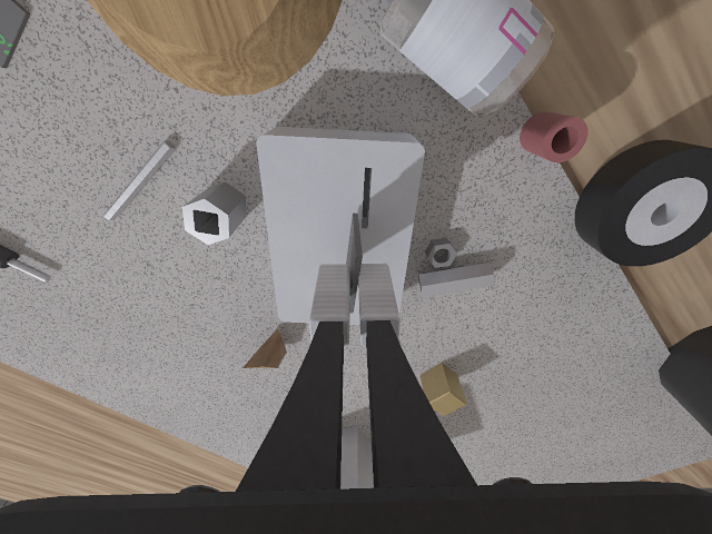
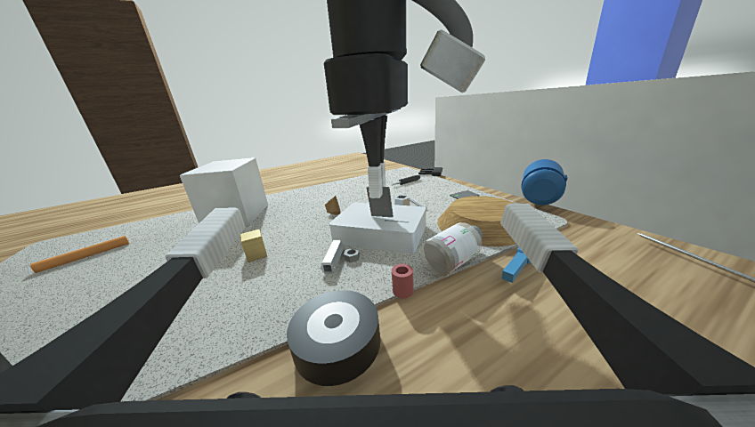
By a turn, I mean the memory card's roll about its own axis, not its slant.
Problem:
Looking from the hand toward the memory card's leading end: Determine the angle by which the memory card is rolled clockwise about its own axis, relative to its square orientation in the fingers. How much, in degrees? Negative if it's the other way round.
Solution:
8
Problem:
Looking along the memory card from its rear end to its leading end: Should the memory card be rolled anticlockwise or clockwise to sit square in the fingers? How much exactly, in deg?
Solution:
8° anticlockwise
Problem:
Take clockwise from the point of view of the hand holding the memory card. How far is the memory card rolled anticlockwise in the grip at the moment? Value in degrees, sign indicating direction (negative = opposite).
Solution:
-8
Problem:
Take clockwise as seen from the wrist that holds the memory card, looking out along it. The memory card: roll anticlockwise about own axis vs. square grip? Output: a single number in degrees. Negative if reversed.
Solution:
-8
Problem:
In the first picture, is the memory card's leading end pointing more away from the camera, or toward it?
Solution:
Away
